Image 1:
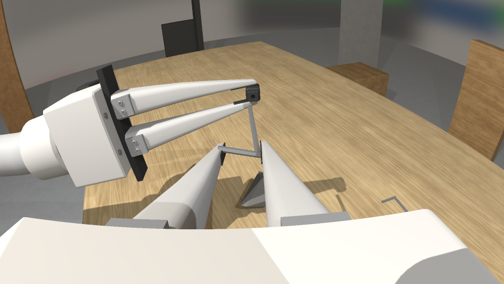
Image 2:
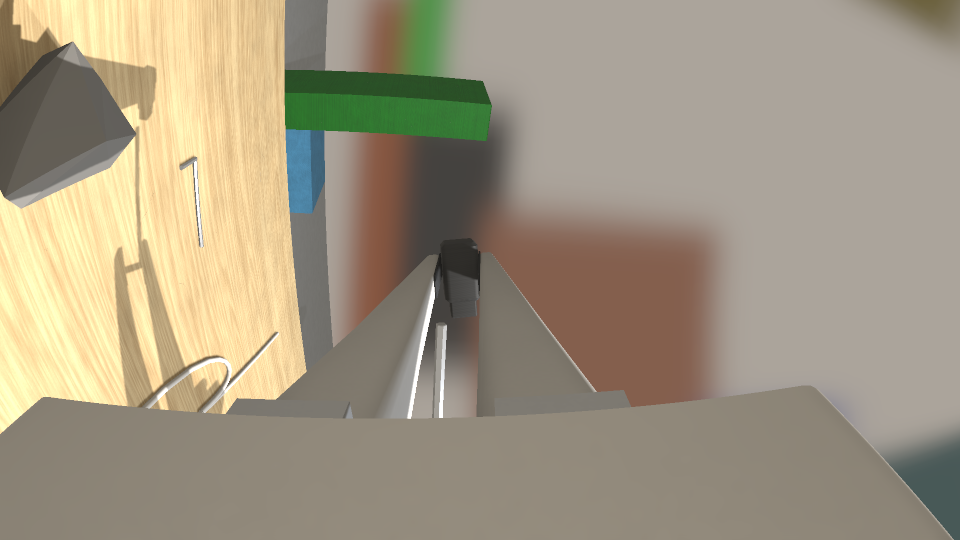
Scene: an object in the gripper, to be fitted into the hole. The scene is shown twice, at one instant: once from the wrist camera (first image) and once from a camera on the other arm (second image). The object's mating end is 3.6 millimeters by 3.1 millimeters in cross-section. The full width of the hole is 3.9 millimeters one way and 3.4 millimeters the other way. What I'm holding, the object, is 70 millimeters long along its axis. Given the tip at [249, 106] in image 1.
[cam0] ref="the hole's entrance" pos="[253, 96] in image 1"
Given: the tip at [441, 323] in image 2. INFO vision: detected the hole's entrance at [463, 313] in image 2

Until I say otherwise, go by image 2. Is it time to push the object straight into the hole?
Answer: No. Swing the object's tail end 7° right and 4° towards the camera, pivoting on its tip. Roll it 16° counterclockwise, as seen from its tail end. Shift the object 7.4 mm right and 3.5 mm away from the camera. Then slide it straight in.
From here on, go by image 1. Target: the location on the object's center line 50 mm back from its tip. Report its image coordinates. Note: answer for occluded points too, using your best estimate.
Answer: [255, 138]
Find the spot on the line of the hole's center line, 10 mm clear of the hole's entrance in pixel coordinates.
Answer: [253, 100]
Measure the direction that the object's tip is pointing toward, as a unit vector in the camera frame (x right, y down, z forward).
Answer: [-0.08, -0.52, 0.85]
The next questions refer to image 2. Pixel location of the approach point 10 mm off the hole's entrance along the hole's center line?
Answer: [465, 342]
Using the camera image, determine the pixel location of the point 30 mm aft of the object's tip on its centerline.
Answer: [437, 404]
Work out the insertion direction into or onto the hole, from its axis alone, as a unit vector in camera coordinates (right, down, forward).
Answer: [-0.06, -0.98, -0.20]
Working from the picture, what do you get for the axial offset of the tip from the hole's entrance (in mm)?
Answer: 1.8 mm
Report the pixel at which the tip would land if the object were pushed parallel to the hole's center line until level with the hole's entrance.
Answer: [441, 318]
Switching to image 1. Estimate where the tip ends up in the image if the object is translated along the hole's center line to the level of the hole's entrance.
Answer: [249, 105]
